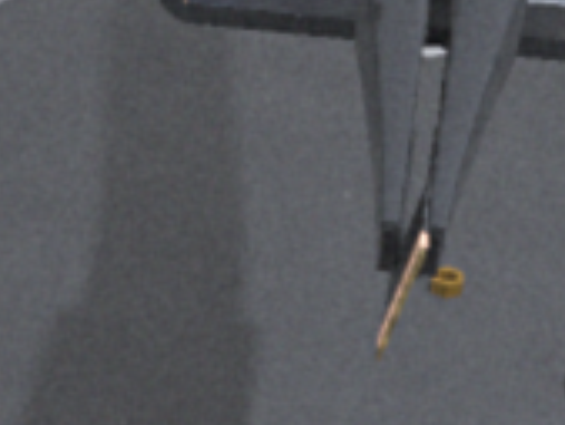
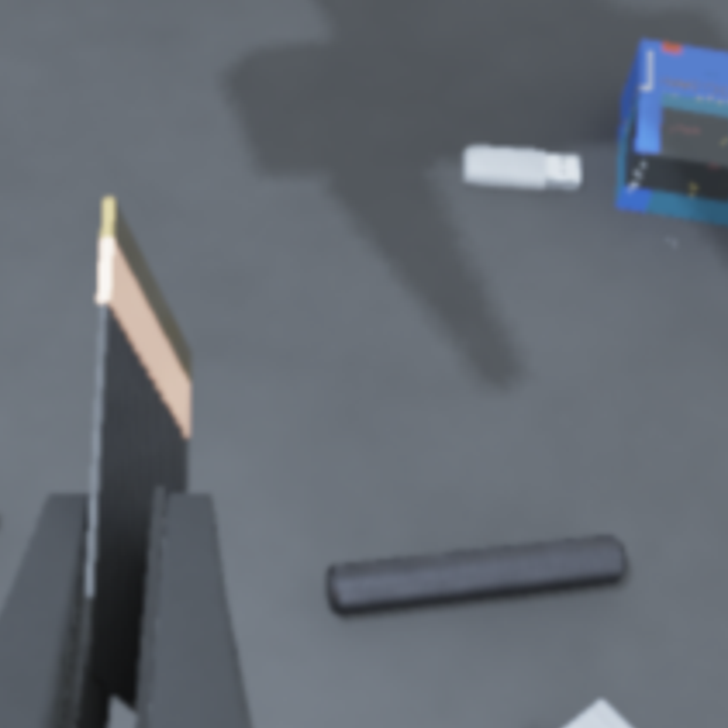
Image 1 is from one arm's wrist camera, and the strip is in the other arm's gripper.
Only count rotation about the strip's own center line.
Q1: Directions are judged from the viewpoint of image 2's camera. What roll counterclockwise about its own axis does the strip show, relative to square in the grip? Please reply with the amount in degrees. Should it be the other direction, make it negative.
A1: 14
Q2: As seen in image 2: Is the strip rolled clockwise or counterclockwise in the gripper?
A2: counterclockwise
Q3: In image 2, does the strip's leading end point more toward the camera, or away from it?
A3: away
